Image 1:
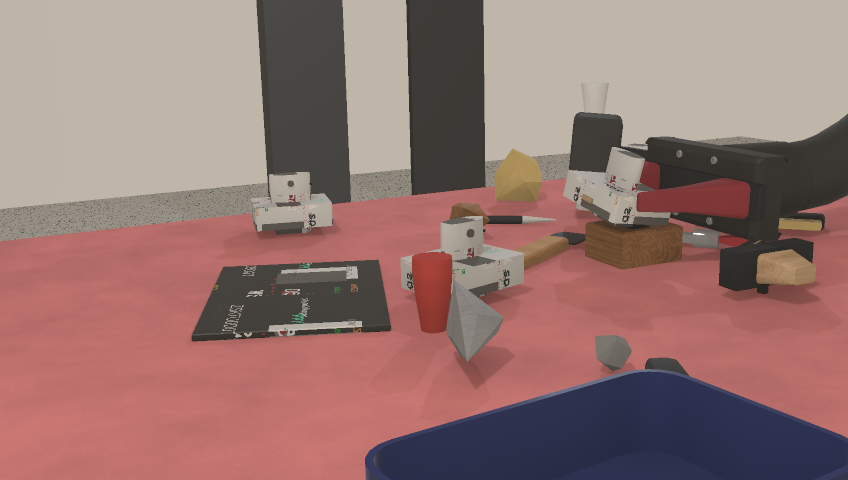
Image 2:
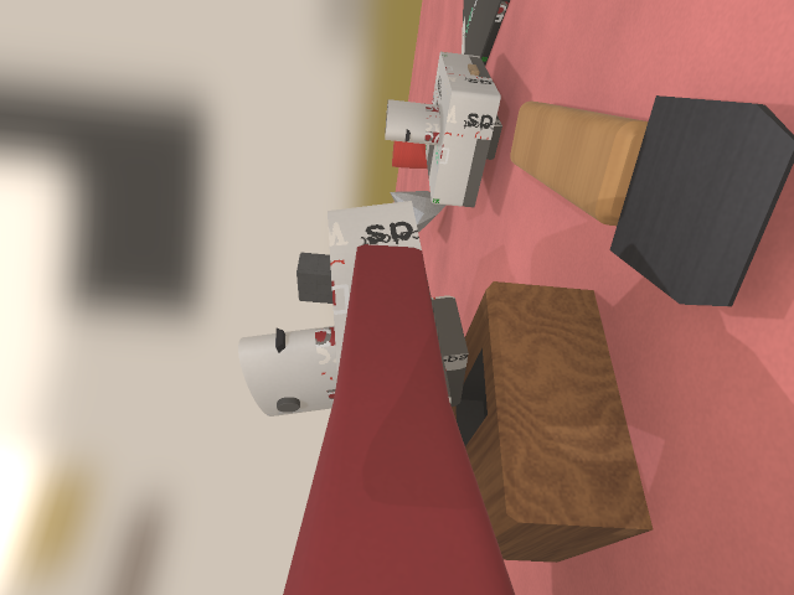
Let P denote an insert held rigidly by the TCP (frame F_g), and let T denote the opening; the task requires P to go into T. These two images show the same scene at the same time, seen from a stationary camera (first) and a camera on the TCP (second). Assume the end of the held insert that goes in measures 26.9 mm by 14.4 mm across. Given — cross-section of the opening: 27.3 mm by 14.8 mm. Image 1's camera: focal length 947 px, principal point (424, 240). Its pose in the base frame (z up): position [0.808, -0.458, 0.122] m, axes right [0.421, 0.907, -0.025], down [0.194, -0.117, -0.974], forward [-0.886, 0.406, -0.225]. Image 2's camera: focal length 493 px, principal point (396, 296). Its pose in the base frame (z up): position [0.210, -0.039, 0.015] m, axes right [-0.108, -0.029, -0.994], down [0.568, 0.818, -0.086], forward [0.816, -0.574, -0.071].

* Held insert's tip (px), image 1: (611, 220)
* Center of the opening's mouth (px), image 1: (628, 224)
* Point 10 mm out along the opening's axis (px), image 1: (629, 209)
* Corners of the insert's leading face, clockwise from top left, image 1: (591, 213), (608, 214), (631, 227), (614, 226)
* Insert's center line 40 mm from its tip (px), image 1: (626, 161)
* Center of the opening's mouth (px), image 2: (469, 405)
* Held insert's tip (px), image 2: (457, 353)
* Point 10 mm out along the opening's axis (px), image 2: (425, 402)
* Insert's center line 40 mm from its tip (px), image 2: (283, 376)
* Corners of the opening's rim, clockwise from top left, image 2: (482, 347), (487, 414), (458, 457), (455, 399)
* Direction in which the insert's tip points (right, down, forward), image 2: [0.99, -0.13, 0.03]
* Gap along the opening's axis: 3.1 mm
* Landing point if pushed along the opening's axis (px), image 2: (471, 354)
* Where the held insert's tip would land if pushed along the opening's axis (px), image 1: (611, 225)

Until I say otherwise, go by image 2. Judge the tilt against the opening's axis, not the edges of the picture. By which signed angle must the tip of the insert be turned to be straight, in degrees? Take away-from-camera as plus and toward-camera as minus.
+4°

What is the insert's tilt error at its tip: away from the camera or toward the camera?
The tip is off by 4° toward the camera.

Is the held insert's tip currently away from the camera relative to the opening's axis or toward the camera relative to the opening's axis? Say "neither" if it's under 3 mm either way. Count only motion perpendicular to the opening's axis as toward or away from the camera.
neither

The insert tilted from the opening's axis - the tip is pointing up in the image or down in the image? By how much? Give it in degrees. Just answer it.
Up, 12 deg
